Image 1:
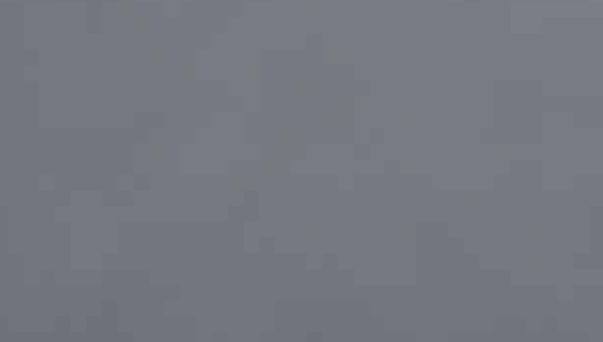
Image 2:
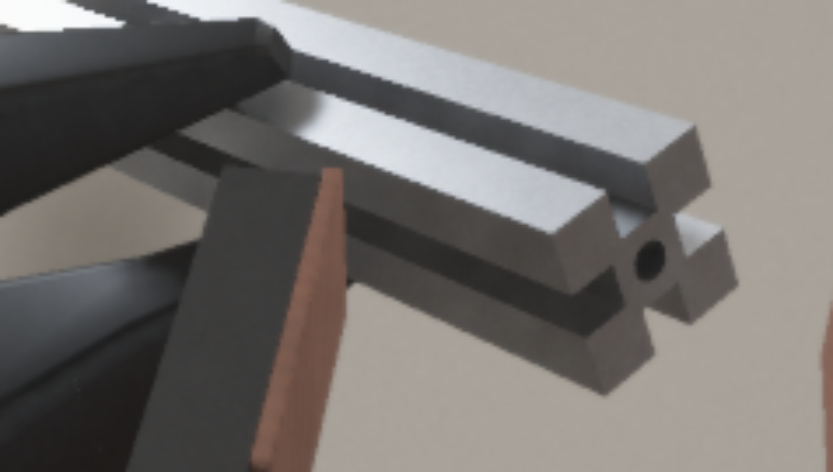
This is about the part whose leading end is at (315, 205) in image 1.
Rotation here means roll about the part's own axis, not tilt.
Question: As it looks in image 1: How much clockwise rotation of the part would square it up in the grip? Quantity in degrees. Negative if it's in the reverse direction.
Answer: 15

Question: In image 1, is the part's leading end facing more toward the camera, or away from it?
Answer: away

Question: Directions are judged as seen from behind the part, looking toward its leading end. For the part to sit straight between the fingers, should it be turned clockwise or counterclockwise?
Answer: clockwise
